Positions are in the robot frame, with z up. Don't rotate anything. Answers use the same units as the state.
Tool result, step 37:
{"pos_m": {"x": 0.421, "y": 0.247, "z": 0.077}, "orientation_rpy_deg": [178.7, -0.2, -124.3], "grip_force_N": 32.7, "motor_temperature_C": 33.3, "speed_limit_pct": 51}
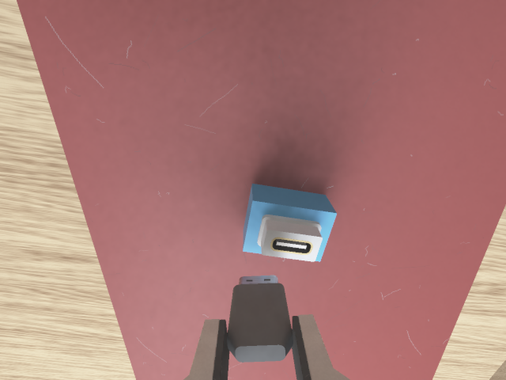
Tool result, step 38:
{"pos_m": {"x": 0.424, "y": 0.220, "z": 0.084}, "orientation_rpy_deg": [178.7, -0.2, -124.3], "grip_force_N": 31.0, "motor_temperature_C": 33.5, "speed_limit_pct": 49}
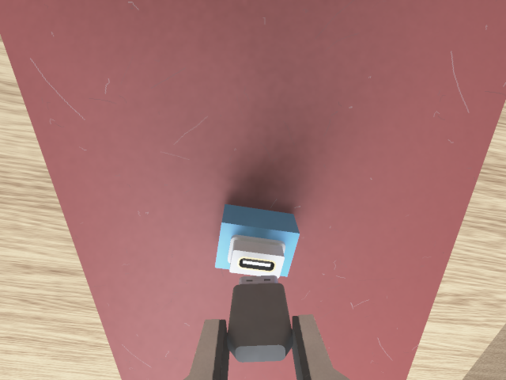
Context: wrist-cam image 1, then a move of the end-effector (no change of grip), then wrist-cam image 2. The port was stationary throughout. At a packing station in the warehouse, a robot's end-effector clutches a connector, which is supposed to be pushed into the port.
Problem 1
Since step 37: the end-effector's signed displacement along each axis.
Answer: {"x": 0.003, "y": -0.027, "z": 0.007}

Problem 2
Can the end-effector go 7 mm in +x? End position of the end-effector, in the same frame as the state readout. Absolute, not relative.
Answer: {"x": 0.431, "y": 0.220, "z": 0.084}
